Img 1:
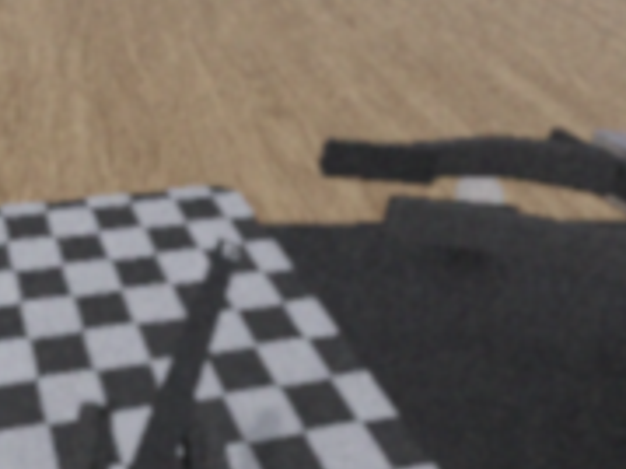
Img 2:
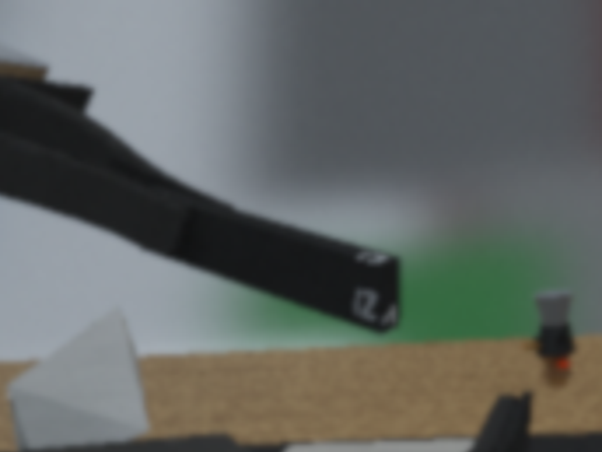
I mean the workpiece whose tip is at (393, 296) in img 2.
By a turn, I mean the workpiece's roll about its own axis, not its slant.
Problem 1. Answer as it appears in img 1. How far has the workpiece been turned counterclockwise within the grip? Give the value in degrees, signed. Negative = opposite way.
-15
